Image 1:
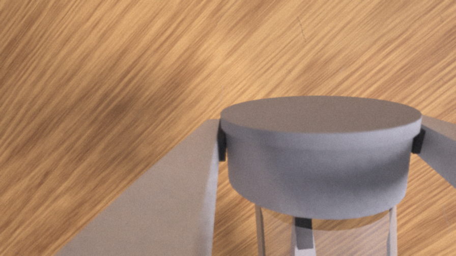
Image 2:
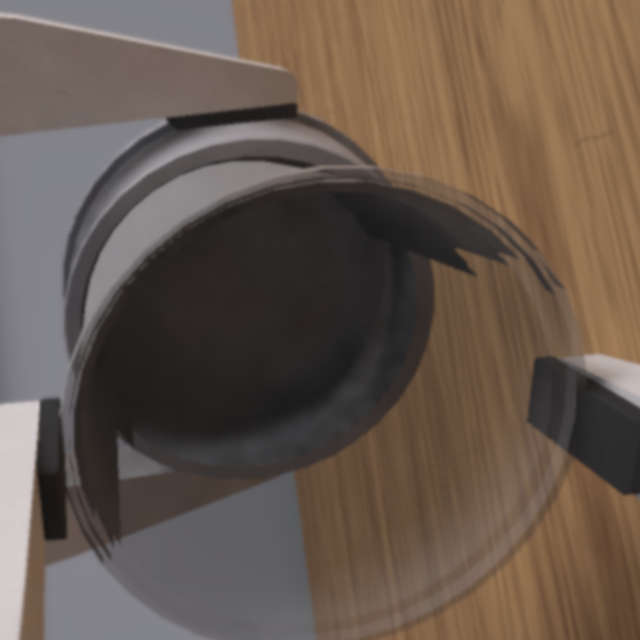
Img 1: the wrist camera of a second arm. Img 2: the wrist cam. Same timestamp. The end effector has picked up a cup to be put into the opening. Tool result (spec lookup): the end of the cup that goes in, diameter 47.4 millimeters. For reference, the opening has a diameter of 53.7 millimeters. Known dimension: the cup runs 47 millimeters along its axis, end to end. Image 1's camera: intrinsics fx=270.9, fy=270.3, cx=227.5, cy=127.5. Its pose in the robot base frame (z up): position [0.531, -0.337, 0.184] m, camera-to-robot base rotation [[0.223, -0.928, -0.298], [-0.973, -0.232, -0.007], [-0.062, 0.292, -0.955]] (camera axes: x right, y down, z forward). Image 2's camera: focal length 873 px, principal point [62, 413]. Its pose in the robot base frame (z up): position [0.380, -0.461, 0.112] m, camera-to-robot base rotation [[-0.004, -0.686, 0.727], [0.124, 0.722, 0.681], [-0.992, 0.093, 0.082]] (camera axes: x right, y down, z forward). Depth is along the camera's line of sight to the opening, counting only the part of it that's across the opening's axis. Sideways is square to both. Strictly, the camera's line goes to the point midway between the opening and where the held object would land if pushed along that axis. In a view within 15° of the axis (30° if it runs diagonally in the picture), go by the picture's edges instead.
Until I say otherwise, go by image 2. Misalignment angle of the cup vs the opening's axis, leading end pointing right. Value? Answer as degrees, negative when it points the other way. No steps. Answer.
-6
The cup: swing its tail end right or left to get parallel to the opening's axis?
left
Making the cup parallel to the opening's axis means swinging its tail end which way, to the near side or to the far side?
far side
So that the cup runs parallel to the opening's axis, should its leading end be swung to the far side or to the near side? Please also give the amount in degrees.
near side, 4°
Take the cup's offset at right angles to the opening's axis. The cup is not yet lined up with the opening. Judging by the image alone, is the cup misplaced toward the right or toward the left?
Toward the left
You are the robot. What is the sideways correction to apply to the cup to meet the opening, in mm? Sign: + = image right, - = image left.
+1.0 mm
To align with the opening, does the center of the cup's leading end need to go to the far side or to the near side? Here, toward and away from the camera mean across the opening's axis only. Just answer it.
far side
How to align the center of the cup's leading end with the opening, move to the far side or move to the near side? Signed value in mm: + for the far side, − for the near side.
+3.5
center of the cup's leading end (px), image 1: [319, 185]
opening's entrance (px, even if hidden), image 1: [309, 173]
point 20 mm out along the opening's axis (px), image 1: [308, 221]
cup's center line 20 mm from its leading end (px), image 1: [321, 230]
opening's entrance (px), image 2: [245, 325]
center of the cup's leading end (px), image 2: [236, 317]
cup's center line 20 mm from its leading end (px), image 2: [264, 356]
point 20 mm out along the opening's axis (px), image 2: [261, 377]
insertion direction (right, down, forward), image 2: [0.07, -0.46, 0.88]
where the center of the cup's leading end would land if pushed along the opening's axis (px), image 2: [233, 308]
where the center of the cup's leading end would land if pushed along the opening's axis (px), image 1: [319, 175]
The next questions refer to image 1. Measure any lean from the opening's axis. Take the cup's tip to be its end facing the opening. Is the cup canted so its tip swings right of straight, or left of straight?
Left
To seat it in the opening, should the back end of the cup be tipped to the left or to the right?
left
